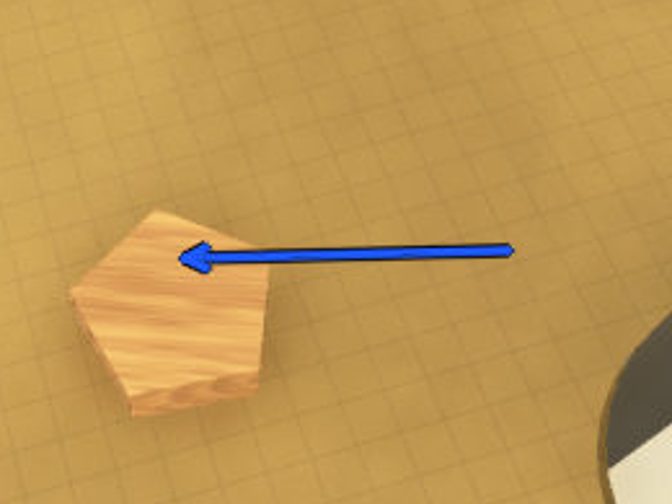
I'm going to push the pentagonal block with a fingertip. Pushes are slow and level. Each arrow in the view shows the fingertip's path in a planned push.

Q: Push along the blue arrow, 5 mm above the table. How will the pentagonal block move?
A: It slides, and turns counterclockwise by about 50° (seen from above).
